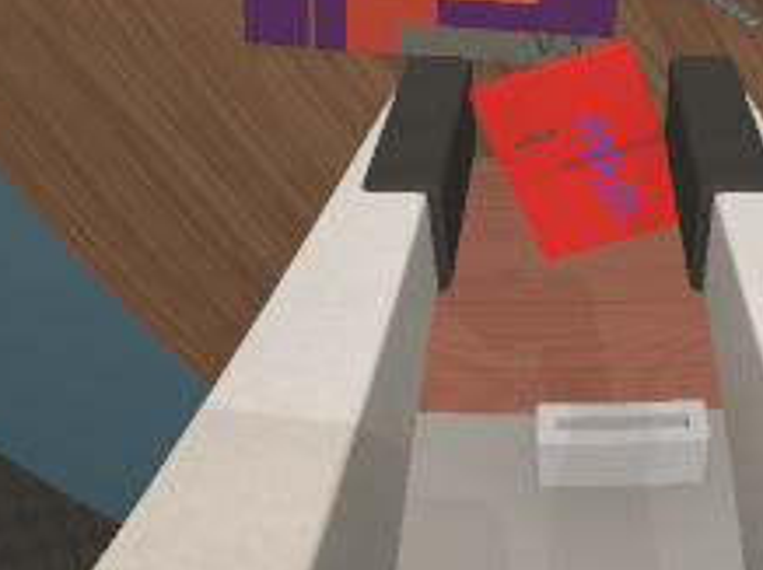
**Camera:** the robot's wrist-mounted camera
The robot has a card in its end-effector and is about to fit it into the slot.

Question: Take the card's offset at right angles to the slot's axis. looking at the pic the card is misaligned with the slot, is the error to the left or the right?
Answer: to the left

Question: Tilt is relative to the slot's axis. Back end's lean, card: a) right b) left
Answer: b

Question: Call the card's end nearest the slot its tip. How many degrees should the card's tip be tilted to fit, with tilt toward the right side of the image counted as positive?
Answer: -19.6°
